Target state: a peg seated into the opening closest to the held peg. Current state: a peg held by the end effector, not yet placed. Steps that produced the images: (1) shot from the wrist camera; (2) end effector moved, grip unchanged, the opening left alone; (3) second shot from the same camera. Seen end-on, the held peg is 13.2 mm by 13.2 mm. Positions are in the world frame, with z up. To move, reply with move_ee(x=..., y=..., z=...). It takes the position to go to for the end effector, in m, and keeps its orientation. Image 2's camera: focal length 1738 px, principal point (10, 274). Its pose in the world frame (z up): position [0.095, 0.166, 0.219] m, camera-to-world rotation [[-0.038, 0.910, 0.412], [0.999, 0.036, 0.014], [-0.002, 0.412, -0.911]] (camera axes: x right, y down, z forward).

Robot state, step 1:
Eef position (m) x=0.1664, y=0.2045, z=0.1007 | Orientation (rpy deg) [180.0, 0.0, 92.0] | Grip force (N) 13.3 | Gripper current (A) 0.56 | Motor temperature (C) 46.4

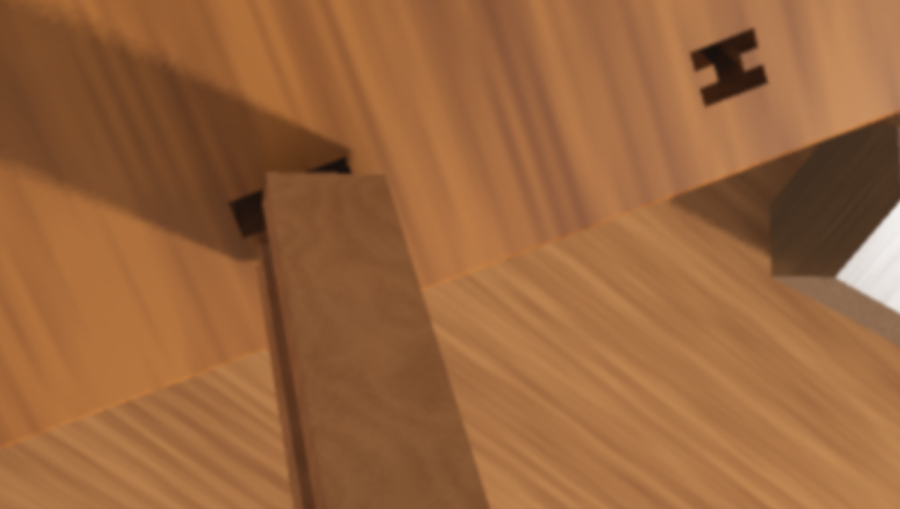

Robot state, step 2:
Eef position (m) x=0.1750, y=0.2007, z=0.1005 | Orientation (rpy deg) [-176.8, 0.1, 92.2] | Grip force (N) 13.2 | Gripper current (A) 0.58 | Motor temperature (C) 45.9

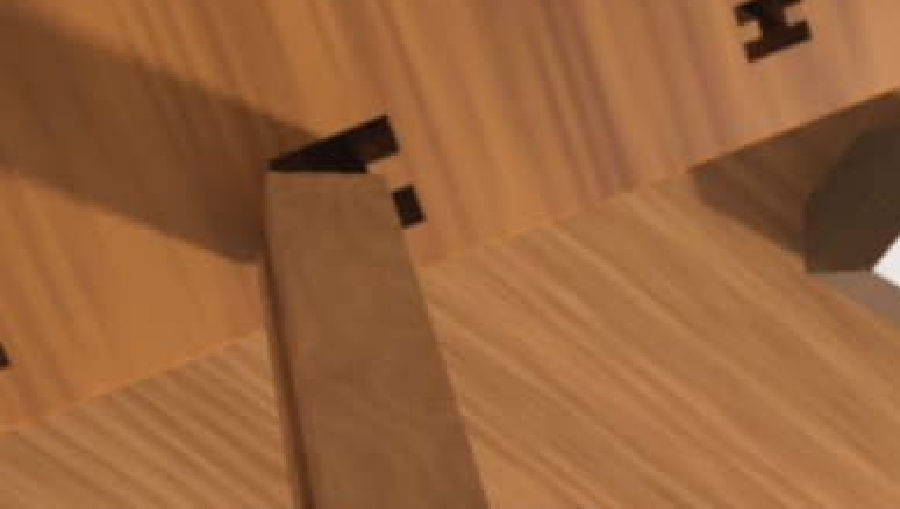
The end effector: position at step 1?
x=0.1664, y=0.2045, z=0.1007
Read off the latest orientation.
[-176.8, 0.1, 92.2]
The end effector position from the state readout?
x=0.1750, y=0.2007, z=0.1005
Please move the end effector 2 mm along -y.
move_ee(x=0.1750, y=0.1987, z=0.1005)
